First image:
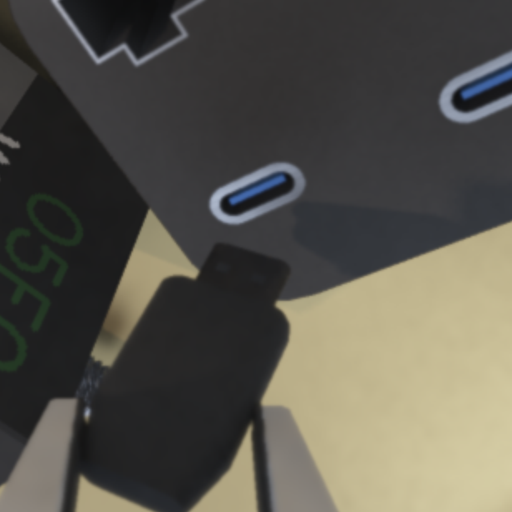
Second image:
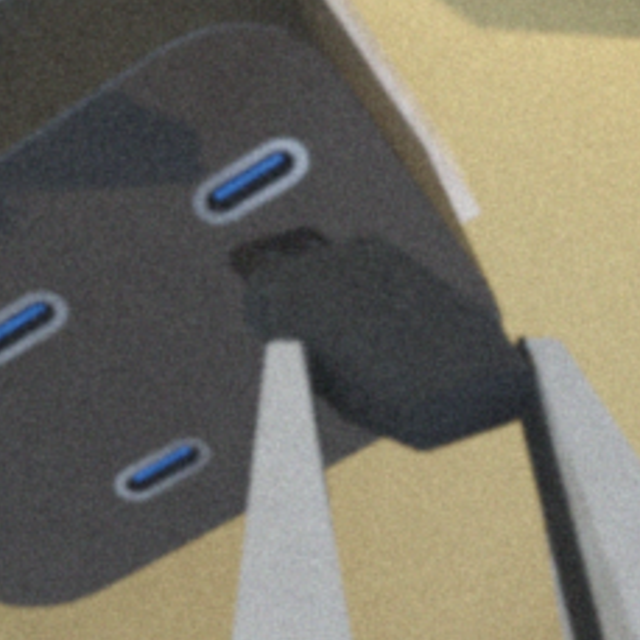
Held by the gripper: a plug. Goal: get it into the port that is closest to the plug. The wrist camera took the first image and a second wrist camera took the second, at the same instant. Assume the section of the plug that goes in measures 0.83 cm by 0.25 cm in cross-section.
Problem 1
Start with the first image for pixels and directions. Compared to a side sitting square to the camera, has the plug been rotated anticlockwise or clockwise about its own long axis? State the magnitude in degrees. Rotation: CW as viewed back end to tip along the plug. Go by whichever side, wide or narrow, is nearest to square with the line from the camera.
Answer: anticlockwise, 16°

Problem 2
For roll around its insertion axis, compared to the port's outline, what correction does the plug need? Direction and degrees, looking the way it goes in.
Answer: Counterclockwise 34°

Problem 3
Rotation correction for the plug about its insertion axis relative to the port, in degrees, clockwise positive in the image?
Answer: -34

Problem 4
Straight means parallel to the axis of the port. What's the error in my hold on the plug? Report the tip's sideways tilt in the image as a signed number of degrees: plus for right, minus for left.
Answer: 17°

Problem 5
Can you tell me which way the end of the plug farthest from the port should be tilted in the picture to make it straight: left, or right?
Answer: Right

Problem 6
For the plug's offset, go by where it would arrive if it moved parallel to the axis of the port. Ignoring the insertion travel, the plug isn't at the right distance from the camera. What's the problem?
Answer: It's too far from the camera.

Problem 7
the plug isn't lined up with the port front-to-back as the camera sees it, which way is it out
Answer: back, away from the camera

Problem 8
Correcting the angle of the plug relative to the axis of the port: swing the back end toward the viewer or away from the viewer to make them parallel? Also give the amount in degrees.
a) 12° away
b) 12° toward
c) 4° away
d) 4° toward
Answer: b
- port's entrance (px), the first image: (256, 194)
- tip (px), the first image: (252, 257)
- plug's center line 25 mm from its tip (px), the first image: (144, 462)
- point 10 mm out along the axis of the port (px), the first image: (251, 249)
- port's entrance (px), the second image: (250, 181)
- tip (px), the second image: (271, 247)
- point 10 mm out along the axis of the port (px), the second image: (273, 253)
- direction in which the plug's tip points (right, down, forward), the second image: [-0.40, -0.49, 0.77]
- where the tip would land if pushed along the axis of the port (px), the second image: (248, 173)
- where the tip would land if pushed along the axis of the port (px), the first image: (258, 200)

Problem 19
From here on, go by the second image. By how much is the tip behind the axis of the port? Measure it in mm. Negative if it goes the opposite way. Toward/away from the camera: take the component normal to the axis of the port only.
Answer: -0.9

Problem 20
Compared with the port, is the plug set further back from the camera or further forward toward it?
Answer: Further forward
